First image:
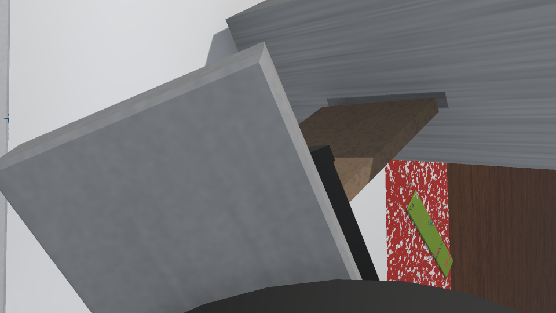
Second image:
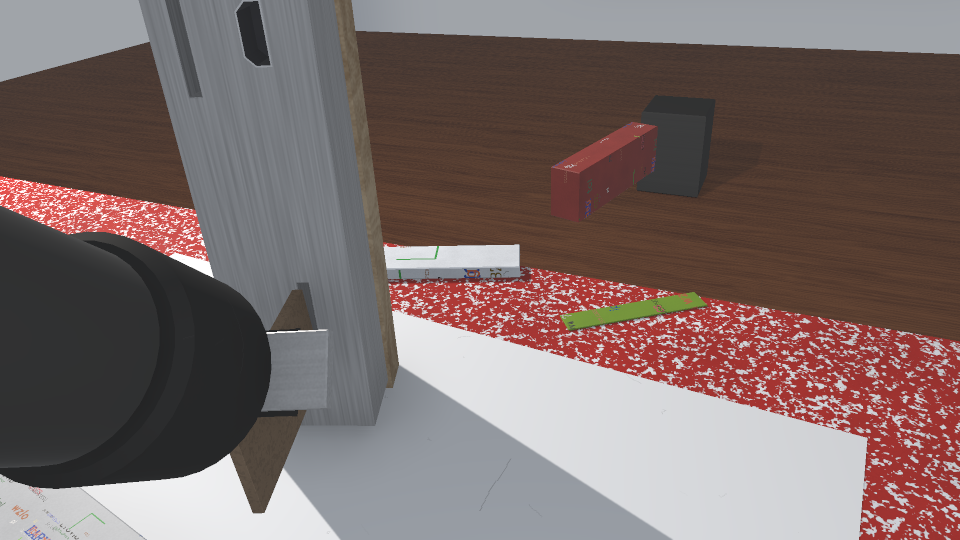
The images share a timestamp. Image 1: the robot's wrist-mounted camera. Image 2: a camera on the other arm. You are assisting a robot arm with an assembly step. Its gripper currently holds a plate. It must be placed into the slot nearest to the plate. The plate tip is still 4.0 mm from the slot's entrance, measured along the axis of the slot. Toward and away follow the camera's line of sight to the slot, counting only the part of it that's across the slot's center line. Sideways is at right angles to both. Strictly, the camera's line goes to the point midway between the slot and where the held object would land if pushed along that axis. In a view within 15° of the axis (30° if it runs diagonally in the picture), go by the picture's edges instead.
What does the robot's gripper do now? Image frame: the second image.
Turn the plate 2.7 degrees clockwise, as seen from its tail end. Then guide it straight in.
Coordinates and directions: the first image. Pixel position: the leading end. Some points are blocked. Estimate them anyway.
(374, 108)
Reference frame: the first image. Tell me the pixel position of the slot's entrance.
(380, 103)
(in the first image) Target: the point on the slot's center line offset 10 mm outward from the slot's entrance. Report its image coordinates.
(365, 117)
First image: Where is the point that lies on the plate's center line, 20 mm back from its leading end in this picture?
(340, 137)
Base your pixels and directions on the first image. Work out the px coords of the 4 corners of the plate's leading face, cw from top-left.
(322, 106), (435, 97), (439, 111), (326, 117)
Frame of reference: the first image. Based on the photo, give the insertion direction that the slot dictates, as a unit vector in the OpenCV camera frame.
[0.63, -0.52, 0.58]
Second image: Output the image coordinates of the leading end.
(308, 330)
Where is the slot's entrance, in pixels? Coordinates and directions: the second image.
(310, 325)
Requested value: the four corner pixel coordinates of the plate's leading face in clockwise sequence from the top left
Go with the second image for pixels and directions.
(292, 289), (302, 289), (323, 368), (314, 369)
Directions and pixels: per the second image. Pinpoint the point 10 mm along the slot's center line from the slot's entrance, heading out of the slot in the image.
(304, 338)
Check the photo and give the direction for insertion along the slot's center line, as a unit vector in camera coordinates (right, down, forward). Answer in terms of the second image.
[0.06, -0.49, 0.87]
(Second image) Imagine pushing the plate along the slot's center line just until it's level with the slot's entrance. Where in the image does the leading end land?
(310, 325)
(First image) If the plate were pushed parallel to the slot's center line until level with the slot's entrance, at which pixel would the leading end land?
(380, 103)
